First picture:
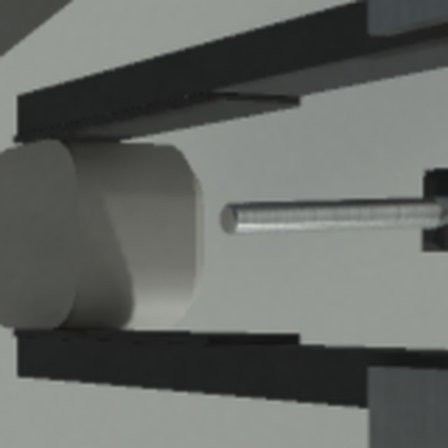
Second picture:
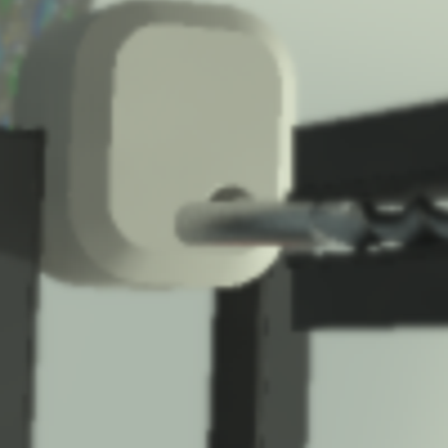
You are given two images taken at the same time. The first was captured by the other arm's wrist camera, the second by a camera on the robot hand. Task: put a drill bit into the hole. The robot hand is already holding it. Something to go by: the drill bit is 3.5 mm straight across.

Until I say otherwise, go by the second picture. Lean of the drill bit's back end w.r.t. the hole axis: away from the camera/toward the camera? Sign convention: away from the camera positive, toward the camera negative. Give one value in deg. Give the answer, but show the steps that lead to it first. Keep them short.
If it were straight, the drill bit would be seen about 24° from end-on
It's seen about 22° from end-on
Its back end leans 24 - 22 = 2° toward the camera, so its leading end points away from the camera
Answer: -2
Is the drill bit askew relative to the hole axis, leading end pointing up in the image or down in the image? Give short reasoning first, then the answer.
Leading end at (192, 224)
30 mm back along its center line: (356, 221)
If it were straight, that would be at (376, 203)
The difference has a component of 16.0 px down in the image
At about 14.86 px/mm, that's 16.0 / 14.86 = 1.1 mm
Its back end leans asin(1.1 / 30) = 2° that way, so its leading end points up in the image
Answer: Up
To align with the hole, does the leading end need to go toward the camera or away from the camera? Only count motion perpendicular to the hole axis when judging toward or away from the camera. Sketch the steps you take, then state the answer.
The second picture: leading end at (192, 224), hole at (231, 212)
The first picture: leading end at (226, 219), hole at (185, 267)
Let g be the gap along the axis, d the offset away from the second picture's camera, and s the offset downward in the second picture
s ≈ 0.6 mm
In the second picture it looks -3.1 mm out along the axis: 0.43 g + 0.9 d = -3.1
In the first picture it looks 4.2 mm out along the axis: 0.85 g - 0.08 d + 0.52 s = 4.2
Solving: g = 4.1 mm, d = -5.4 mm
Answer: Away
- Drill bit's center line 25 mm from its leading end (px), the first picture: (423, 212)
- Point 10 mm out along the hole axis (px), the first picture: (264, 268)
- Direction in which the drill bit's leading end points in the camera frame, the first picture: [-0.95, 0.05, -0.30]
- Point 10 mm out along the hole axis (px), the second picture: (286, 205)
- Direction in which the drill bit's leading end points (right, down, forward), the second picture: [-0.33, -0.04, 0.94]
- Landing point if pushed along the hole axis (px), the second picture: (171, 226)
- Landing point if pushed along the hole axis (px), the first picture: (193, 218)
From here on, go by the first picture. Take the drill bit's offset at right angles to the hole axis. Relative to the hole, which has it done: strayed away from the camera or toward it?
toward
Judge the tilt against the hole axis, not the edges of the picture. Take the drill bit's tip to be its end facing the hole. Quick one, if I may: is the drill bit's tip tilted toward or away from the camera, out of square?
Away
